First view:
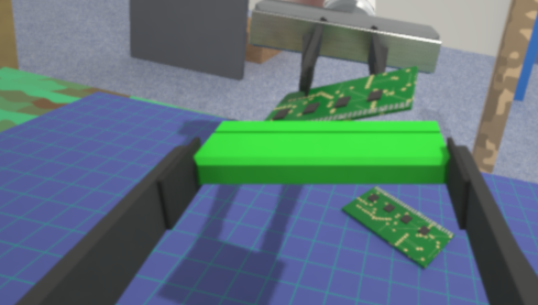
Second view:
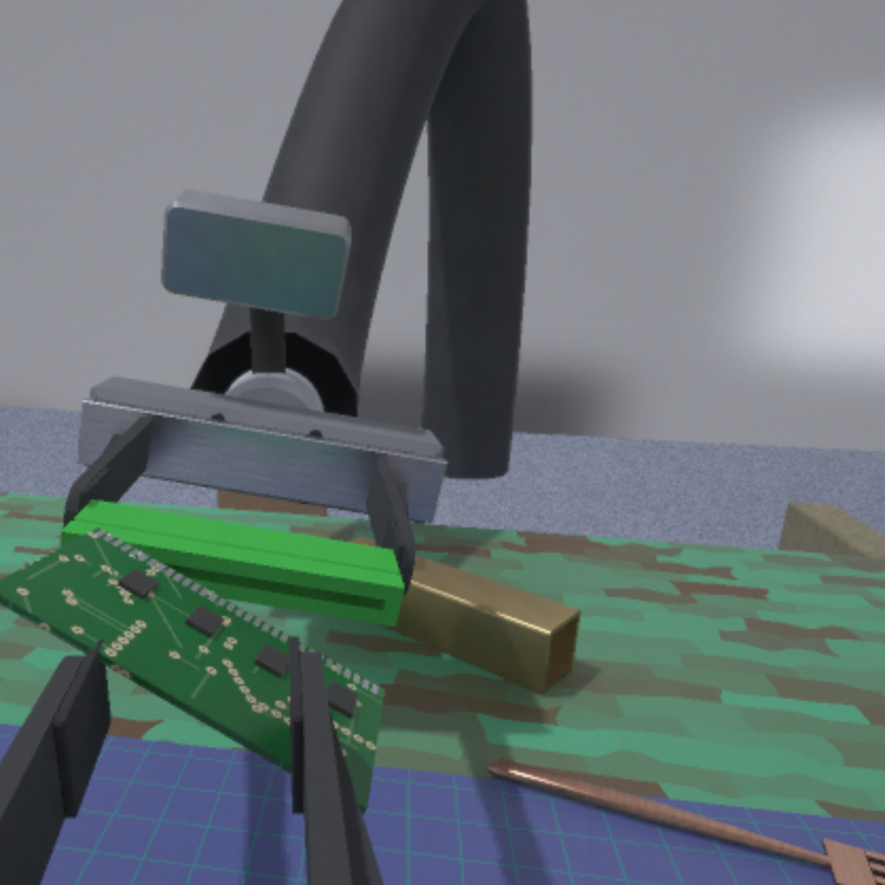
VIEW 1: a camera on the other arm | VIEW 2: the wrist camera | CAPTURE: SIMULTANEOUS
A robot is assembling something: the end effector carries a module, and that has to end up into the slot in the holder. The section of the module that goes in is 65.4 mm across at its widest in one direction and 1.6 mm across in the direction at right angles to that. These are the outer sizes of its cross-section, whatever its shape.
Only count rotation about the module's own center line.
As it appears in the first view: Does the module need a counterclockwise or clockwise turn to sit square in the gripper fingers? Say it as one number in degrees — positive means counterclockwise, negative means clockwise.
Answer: -28

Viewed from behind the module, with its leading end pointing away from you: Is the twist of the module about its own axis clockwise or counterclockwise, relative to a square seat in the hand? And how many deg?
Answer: clockwise, 28 degrees

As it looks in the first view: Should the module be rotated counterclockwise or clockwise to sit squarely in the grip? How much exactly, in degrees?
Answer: clockwise, 28 degrees

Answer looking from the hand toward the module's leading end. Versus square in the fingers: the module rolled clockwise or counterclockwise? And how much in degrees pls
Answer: clockwise, 28 degrees
